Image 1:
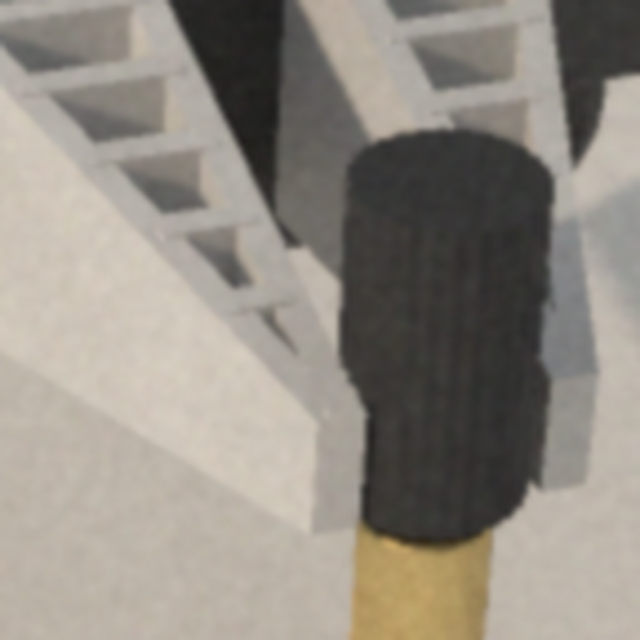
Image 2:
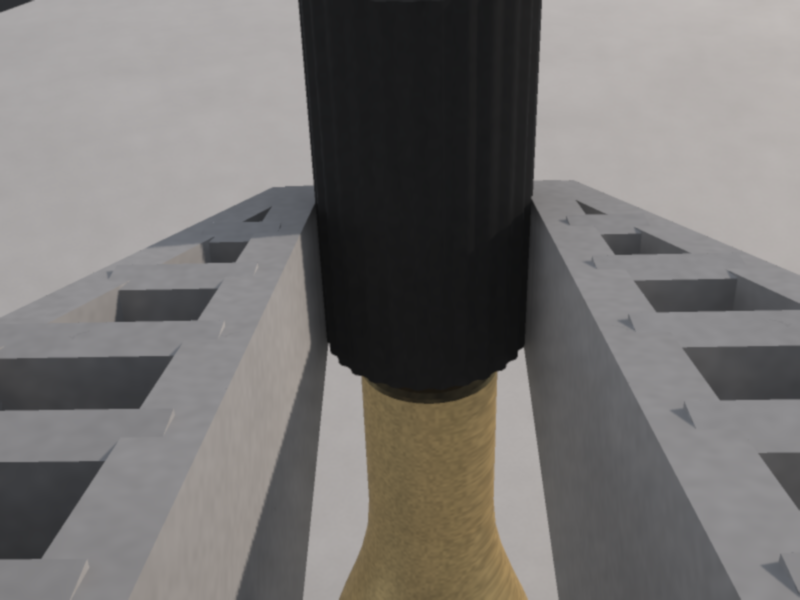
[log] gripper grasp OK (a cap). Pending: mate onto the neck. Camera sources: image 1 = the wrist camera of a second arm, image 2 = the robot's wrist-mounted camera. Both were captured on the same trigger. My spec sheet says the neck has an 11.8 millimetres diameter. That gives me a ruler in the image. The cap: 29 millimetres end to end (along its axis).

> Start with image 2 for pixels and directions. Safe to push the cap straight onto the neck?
Yes. It's lined up and straight, so push it straight on.
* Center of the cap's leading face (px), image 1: (430, 481)
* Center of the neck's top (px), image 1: (425, 510)
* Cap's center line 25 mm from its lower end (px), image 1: (447, 224)
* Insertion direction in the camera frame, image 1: [-0.02, 0.79, 0.61]
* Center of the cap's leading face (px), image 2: (426, 331)
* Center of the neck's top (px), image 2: (428, 359)
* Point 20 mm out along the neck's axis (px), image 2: (425, 139)
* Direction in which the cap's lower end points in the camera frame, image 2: [0.04, 0.86, 0.52]
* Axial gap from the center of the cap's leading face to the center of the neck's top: 3 mm
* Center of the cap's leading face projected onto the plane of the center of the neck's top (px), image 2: (426, 359)
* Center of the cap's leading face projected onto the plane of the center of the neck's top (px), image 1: (428, 510)
